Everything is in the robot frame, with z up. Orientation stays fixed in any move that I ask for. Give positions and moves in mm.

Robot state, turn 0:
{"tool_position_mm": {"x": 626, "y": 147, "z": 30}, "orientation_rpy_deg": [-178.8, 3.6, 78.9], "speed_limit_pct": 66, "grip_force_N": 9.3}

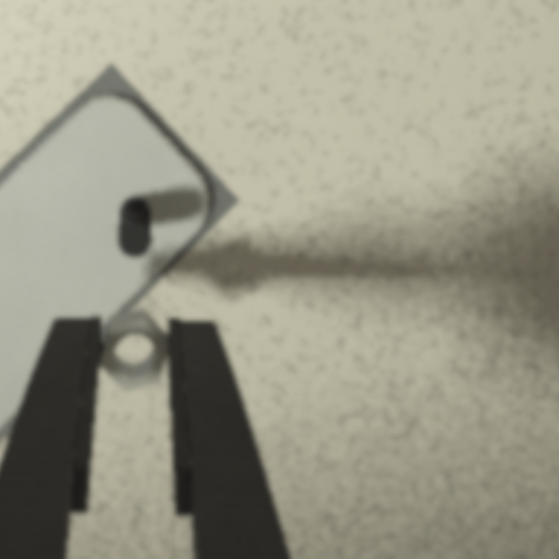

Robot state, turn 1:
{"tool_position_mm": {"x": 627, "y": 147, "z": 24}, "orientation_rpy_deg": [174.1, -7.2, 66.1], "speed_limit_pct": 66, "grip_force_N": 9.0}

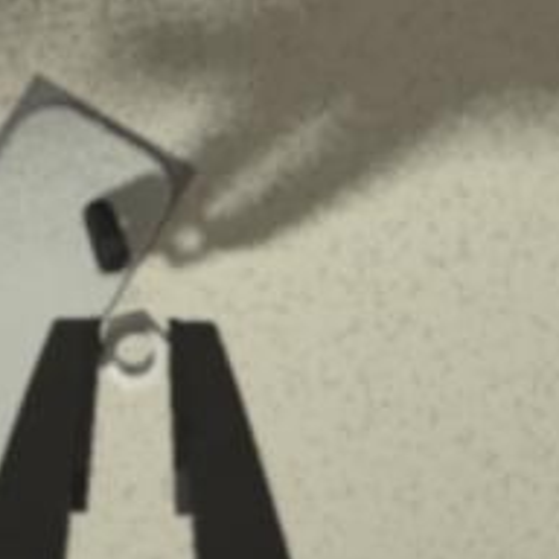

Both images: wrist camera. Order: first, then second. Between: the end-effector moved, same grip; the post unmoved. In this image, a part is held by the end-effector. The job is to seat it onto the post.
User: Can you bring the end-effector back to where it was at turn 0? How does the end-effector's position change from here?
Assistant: {"x": -1, "y": 0, "z": 6}
